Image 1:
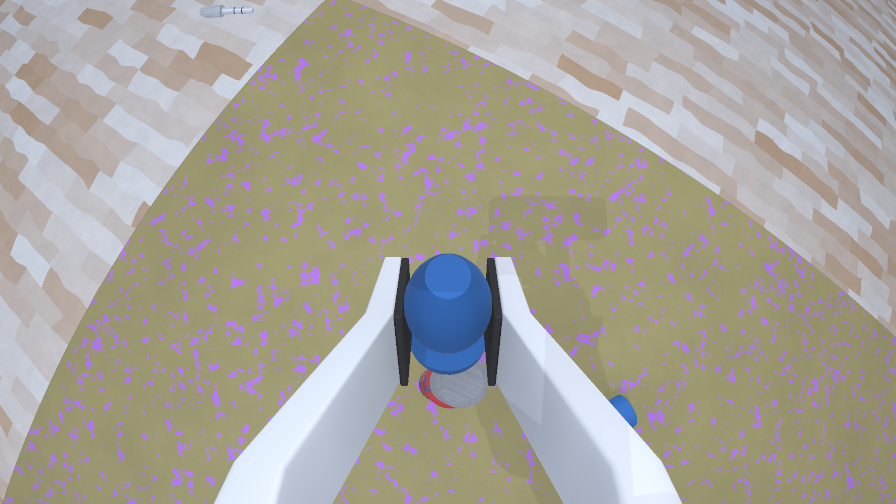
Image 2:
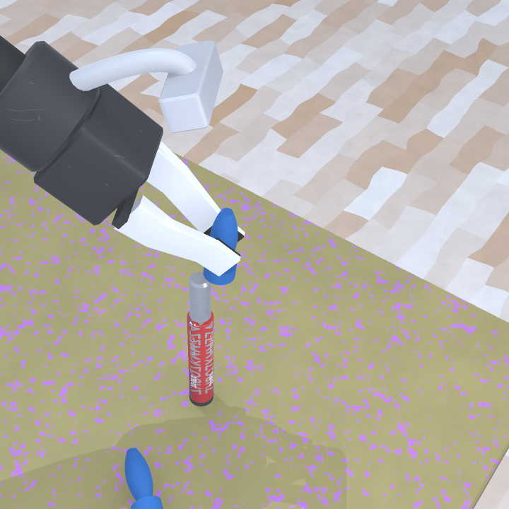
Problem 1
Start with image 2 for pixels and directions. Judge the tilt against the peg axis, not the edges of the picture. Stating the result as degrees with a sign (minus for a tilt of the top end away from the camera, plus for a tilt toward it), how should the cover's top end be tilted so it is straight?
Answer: +3.9°
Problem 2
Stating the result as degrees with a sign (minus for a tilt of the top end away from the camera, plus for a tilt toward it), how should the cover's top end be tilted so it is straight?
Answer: +3.9°
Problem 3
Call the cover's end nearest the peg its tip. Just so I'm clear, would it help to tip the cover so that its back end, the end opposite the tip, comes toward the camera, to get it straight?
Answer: Yes
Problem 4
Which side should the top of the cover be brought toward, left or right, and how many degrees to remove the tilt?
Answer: Left, 4.7°
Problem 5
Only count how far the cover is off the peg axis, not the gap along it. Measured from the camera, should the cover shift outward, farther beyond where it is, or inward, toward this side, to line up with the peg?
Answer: Inward
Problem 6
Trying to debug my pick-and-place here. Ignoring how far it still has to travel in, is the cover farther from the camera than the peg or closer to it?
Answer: Farther
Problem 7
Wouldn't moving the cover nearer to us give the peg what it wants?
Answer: Yes
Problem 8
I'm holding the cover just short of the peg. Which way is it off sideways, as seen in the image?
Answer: Right.
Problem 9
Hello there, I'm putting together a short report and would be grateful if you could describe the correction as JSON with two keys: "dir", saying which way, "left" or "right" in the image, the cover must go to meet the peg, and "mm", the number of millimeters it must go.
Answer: {"dir": "left", "mm": 13.9}
